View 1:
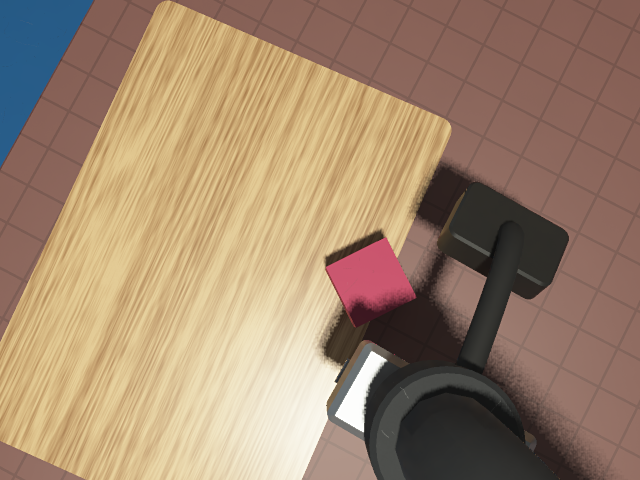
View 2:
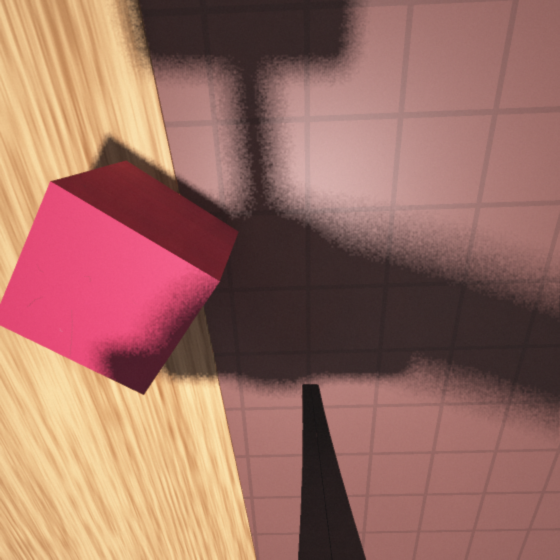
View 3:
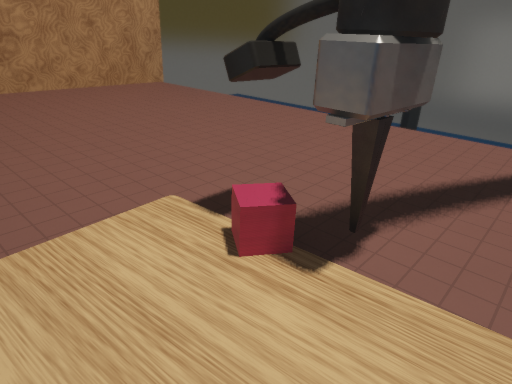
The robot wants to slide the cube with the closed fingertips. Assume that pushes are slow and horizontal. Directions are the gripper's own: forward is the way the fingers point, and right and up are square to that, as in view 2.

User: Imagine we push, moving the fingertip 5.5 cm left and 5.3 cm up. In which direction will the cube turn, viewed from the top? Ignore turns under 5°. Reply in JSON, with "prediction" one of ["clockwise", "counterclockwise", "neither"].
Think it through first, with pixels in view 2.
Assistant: The push goes from (310, 388) to (164, 271).
In view 2, it goes mostly left.
The center of mass is at (134, 269). Projected to the push's height, it's at (146, 257).
The push's line passes through the center of mass.
Pushing left, through the center of mass, slides it with almost no turn.
Answer: {"prediction": "neither"}
